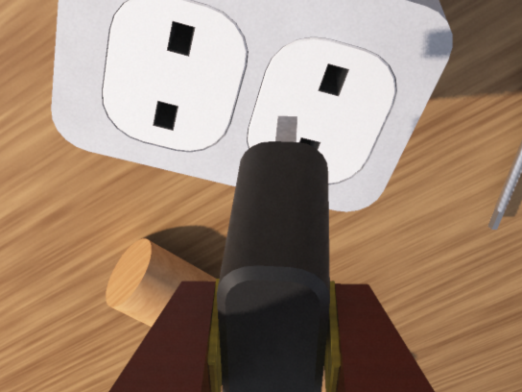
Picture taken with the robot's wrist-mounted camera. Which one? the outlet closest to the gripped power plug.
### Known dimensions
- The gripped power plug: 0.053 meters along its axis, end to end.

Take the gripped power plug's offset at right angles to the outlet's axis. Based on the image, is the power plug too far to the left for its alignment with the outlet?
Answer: Yes

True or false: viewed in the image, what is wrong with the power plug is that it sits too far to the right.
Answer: False

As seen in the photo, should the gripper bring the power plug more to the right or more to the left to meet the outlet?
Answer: It should bring it more to the right.

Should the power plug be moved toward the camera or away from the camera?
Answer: away from the camera

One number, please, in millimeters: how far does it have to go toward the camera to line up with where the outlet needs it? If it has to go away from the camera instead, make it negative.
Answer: -5.9 mm

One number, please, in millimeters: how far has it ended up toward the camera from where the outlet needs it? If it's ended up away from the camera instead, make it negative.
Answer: +5.9 mm

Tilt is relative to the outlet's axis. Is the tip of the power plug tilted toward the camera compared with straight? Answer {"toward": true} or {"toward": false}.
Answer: {"toward": false}

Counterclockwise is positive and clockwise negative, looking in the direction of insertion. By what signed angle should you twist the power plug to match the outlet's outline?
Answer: -15°

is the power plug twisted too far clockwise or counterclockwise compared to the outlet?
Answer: counterclockwise
